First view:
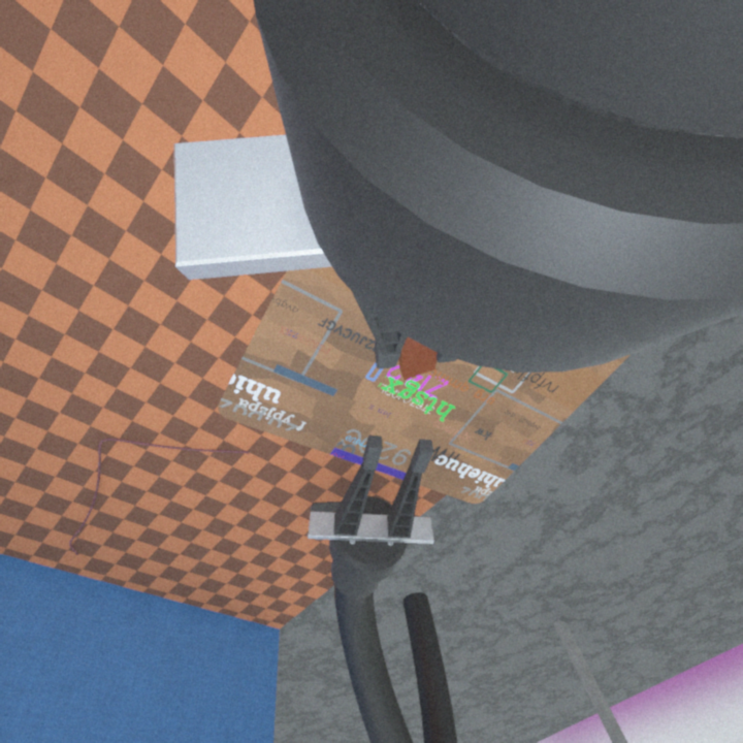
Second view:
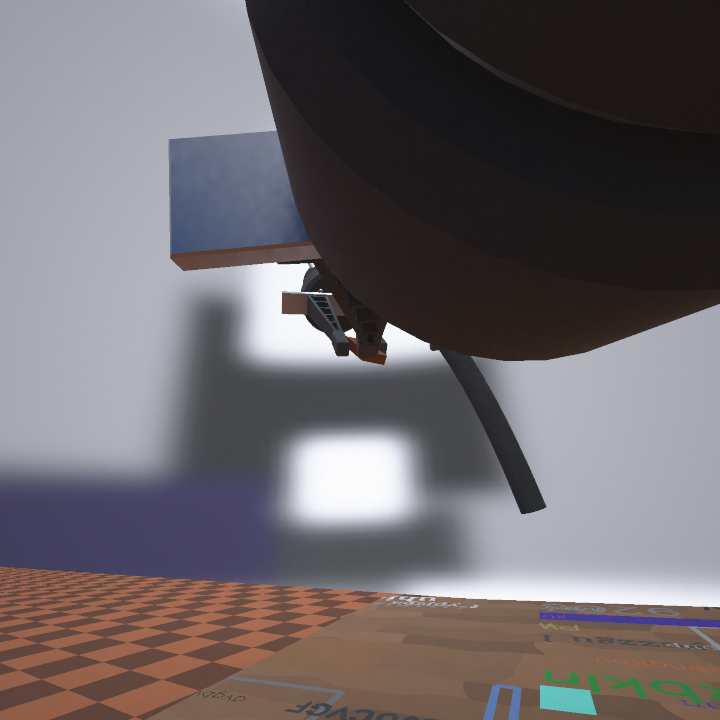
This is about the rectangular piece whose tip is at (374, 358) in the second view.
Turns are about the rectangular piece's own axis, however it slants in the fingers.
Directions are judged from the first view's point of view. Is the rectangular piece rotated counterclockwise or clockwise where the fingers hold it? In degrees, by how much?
counterclockwise, 13°
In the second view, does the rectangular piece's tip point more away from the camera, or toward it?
toward
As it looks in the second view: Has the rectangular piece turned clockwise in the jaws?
yes
